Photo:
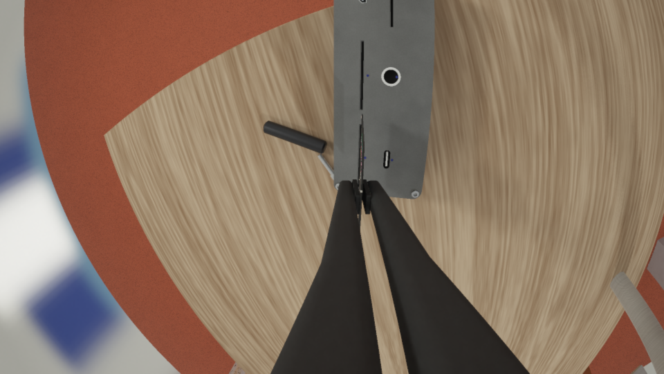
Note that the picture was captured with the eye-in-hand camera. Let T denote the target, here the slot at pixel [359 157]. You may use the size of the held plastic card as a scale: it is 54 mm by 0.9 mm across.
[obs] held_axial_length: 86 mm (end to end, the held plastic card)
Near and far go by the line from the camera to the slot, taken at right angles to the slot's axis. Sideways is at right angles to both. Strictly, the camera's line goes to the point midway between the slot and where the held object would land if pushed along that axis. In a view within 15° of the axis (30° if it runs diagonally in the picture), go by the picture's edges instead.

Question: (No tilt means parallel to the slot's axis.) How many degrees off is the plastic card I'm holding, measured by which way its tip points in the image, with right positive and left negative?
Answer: -7°

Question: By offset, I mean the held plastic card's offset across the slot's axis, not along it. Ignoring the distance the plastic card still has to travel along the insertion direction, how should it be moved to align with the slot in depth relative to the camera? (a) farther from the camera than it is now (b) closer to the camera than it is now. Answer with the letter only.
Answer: a

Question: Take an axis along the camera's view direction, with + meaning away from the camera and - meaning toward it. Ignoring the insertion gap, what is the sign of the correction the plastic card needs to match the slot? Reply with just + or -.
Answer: +

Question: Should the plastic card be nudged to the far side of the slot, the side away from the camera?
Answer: Yes
